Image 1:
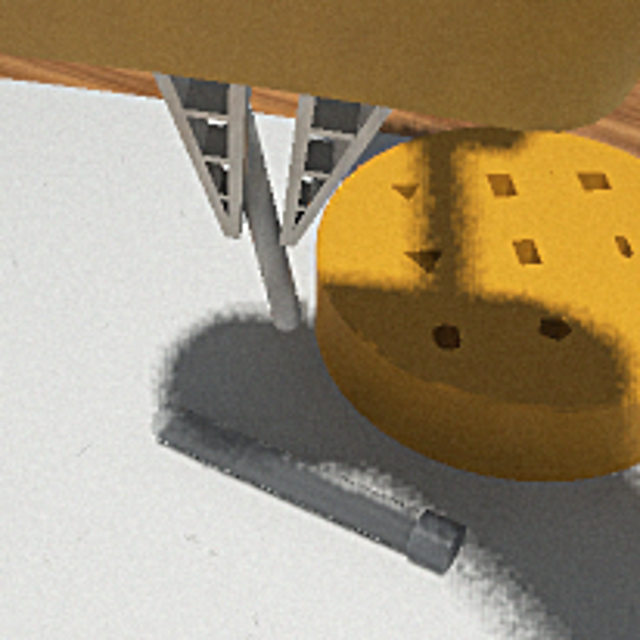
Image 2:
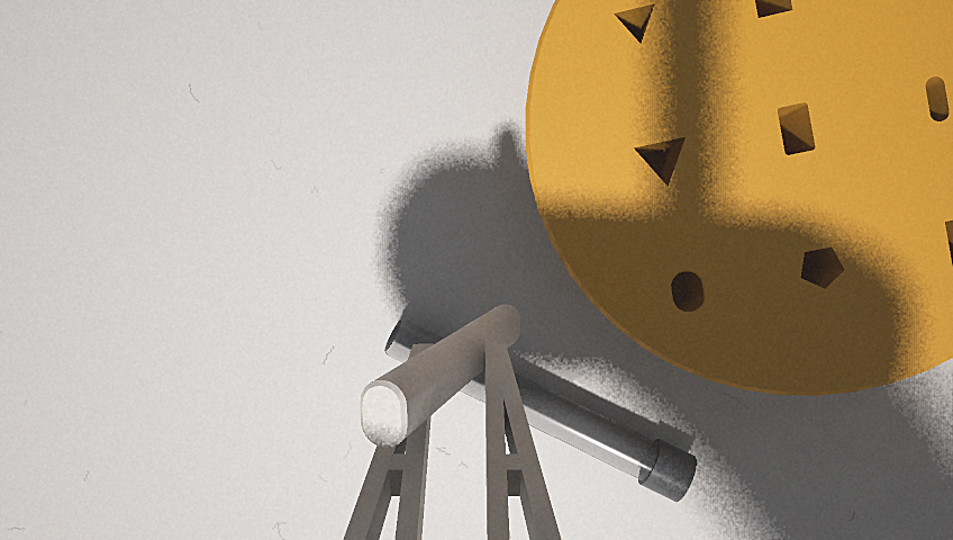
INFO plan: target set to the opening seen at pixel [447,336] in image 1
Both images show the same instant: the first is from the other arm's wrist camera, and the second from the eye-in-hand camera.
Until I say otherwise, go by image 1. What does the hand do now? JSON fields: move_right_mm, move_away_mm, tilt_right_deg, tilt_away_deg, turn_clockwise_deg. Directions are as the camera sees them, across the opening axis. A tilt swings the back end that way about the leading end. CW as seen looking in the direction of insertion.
{"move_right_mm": 43.8, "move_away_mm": 6.7, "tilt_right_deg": 10, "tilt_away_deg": 2, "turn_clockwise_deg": -11}
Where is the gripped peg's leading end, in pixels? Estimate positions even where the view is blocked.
x=288, y=319
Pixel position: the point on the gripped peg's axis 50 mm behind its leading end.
x=252, y=176
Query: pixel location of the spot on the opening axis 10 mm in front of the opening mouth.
x=450, y=310
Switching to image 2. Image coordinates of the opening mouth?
x=687, y=291
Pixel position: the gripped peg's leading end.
x=506, y=323
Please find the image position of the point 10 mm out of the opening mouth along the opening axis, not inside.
x=695, y=296
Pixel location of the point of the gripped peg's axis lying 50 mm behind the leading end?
x=433, y=377
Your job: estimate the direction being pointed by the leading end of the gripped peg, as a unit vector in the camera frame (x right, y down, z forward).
[0.29, -0.10, 0.95]
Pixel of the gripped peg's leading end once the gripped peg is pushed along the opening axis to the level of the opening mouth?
x=509, y=318
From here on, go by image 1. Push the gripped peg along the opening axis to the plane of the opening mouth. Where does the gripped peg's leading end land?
x=288, y=345
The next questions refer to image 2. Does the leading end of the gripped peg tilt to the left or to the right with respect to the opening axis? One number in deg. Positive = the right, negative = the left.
10
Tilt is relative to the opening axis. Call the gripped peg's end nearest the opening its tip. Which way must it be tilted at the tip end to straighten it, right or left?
left
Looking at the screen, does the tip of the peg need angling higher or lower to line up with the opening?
Lower
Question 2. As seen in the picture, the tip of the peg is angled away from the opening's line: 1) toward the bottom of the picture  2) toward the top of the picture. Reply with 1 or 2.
2
